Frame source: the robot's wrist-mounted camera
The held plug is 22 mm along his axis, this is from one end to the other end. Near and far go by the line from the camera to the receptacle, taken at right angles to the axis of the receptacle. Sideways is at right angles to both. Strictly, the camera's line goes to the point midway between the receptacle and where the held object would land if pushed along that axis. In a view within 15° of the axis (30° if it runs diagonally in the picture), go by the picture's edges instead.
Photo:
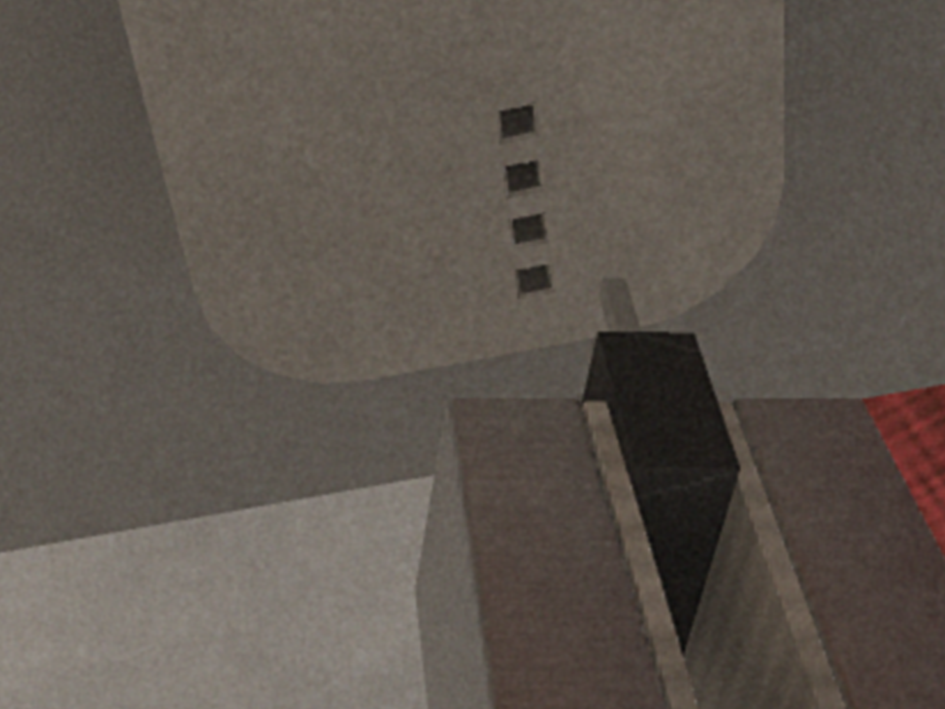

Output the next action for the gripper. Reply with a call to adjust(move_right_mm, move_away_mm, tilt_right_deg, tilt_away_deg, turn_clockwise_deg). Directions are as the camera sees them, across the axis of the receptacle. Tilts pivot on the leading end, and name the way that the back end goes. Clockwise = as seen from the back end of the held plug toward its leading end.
adjust(-1.0, 0.2, 1, 1, -14)
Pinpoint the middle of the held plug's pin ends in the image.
x=591, y=375
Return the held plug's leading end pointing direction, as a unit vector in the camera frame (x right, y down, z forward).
[0.02, -0.68, 0.73]
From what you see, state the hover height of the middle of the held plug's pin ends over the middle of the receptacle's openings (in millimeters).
21.6 mm
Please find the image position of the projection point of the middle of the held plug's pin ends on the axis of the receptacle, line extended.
x=578, y=381
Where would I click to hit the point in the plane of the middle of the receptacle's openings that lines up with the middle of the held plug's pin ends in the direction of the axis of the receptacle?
x=539, y=199
